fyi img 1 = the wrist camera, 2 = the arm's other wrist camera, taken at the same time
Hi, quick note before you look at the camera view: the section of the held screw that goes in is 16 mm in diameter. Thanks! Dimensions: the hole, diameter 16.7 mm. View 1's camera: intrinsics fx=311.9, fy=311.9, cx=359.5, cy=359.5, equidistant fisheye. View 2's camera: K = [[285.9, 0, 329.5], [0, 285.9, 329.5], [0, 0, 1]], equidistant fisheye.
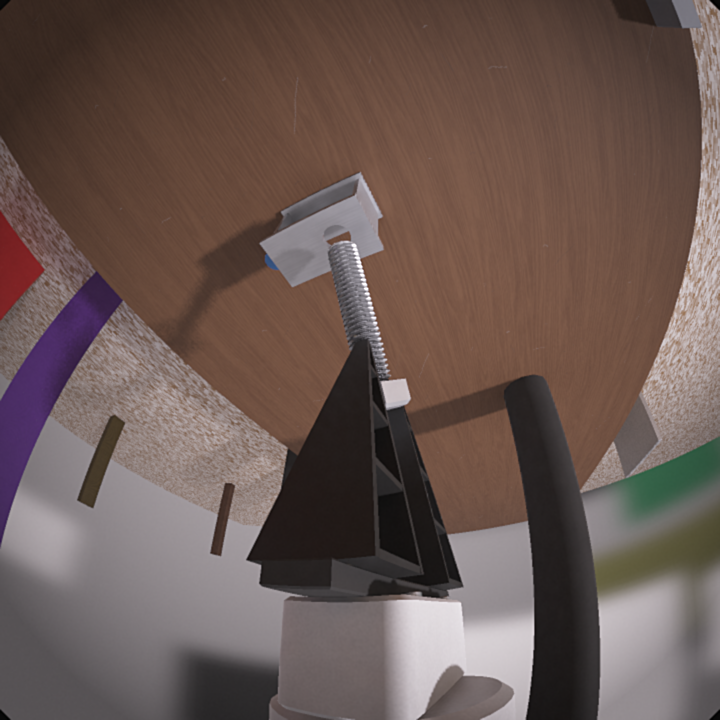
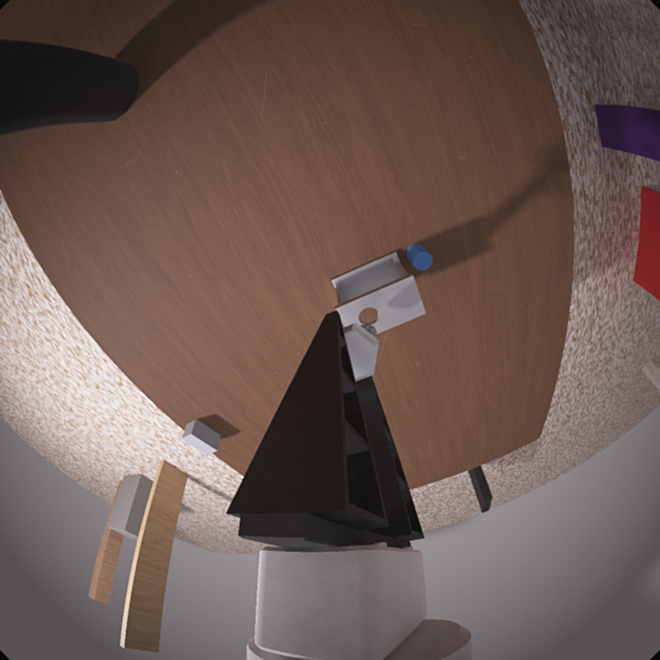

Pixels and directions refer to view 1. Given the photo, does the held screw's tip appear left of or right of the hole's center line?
right

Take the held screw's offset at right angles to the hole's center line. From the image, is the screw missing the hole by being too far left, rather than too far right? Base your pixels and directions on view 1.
No

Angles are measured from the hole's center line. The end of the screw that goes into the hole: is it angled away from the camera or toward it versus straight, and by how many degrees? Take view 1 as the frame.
Toward the camera, 25°

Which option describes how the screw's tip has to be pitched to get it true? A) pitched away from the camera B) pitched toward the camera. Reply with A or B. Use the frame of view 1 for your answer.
A

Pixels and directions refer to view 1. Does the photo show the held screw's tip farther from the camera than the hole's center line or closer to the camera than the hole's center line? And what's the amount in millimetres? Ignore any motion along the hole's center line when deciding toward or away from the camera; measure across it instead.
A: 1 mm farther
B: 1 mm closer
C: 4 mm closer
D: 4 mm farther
C

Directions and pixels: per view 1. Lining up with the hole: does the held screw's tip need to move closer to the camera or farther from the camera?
farther

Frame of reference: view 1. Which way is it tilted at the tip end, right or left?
left

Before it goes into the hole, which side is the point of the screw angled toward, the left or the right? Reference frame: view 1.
It's angled toward the left.
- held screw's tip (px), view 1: (341, 248)
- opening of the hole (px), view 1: (336, 237)
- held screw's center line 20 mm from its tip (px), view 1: (349, 281)
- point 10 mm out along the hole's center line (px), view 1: (334, 245)
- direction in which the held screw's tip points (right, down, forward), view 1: [-0.22, -0.95, 0.21]
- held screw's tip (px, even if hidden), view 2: (366, 333)
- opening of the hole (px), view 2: (369, 316)
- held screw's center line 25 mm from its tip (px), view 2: (362, 338)
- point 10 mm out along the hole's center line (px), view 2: (371, 323)
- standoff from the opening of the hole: 19 mm
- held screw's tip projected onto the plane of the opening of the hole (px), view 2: (362, 319)
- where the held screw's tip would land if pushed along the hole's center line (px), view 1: (344, 233)

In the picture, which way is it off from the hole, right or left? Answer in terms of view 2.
left

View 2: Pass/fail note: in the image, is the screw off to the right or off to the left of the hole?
Off to the left
